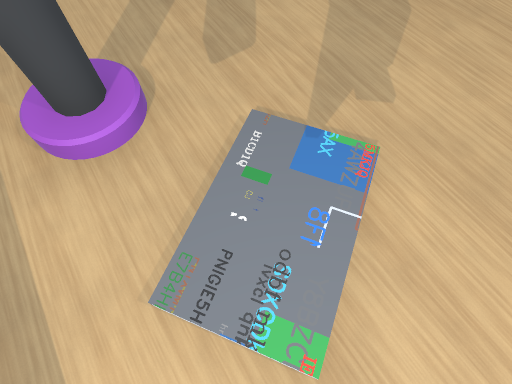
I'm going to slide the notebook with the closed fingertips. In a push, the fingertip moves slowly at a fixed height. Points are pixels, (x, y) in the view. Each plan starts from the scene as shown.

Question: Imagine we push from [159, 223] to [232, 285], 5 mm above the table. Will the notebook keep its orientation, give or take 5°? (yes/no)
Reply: no

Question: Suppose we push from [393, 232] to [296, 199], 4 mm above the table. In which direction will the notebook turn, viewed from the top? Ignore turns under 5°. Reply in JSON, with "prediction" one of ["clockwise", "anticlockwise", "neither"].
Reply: {"prediction": "anticlockwise"}

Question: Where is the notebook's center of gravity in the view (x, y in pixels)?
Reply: [277, 219]

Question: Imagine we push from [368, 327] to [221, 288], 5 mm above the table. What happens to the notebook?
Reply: It slides, and turns clockwise by about 35° (seen from above).

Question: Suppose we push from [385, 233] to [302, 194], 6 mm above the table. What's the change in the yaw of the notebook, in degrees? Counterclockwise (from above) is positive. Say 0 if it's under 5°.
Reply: 21

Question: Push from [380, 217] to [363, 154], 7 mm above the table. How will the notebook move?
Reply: It slides, and turns counterclockwise by about 5° (seen from above).

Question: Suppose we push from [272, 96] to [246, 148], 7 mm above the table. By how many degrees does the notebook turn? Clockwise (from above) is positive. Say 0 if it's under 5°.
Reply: -11
